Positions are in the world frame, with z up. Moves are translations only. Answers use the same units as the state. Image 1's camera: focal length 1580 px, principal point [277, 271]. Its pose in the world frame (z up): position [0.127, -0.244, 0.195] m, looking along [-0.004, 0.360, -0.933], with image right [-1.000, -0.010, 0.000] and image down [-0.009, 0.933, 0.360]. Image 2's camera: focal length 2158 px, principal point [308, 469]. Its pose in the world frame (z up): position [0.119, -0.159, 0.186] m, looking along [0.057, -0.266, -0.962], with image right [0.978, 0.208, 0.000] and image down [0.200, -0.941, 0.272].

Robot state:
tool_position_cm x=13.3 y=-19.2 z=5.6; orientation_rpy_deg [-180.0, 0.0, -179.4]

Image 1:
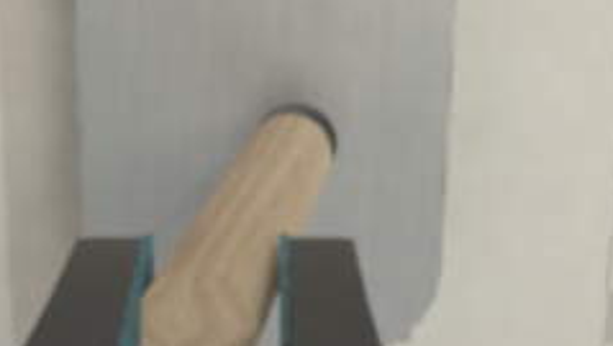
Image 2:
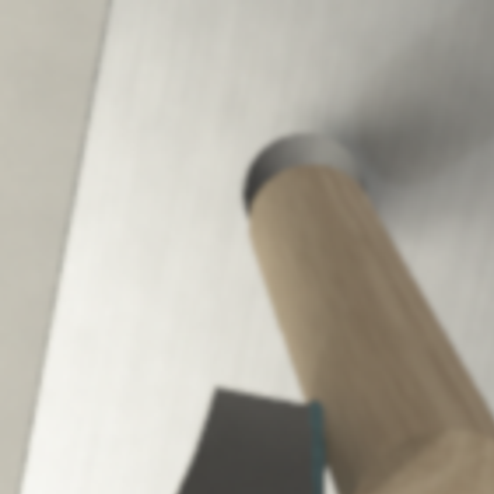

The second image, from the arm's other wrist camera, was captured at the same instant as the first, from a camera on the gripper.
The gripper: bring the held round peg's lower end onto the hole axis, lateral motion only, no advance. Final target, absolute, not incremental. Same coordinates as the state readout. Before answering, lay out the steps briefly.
Now at x=13.3 y=-19.2 z=5.6
Move by x=-0.1 y=0.1 z=0.0
x: 13.3 - 0.1 = 13.2
y: -19.2 + 0.1 = -19.1
z: 5.6 + 0.0 = 5.6
Answer: x=13.2 y=-19.1 z=5.6
